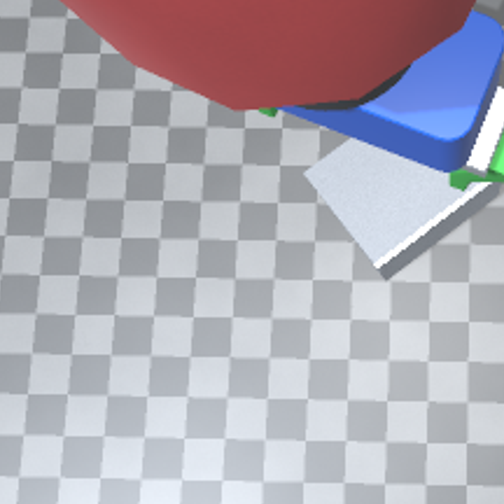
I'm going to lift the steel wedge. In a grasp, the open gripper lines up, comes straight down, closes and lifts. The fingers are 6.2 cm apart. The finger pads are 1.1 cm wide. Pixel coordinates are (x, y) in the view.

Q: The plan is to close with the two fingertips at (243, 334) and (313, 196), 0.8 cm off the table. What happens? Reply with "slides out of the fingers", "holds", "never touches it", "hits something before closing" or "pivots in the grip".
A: hits something before closing
